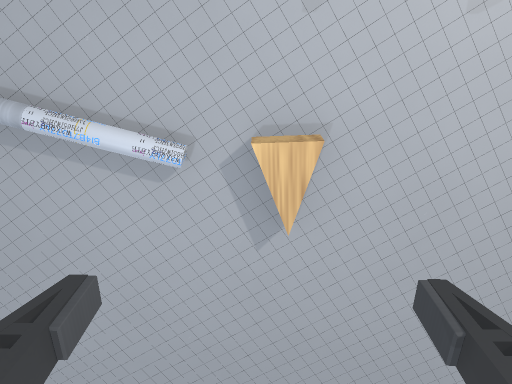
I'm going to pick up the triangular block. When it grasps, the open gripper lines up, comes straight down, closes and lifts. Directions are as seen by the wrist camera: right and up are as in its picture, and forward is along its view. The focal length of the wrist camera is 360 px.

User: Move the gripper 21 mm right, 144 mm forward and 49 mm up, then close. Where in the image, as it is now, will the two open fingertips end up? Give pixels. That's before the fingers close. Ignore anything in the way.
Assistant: [229, 153] and [349, 155]

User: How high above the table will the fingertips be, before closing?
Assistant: 11 mm

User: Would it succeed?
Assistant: Yes.
